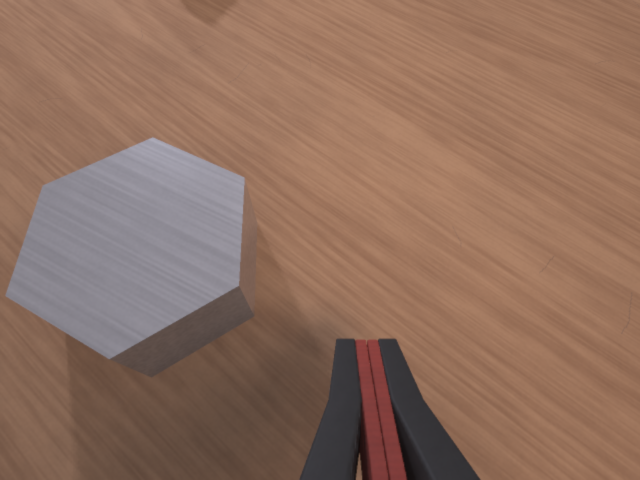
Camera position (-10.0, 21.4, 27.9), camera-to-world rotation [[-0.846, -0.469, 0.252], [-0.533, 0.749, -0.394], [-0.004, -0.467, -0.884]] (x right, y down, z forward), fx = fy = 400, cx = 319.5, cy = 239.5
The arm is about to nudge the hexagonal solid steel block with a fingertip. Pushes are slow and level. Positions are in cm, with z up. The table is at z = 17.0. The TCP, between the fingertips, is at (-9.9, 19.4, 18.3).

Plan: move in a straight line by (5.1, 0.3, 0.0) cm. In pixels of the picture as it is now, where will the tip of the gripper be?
(189, 269)

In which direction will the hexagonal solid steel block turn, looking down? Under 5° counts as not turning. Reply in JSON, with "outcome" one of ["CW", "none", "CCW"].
{"outcome": "none"}
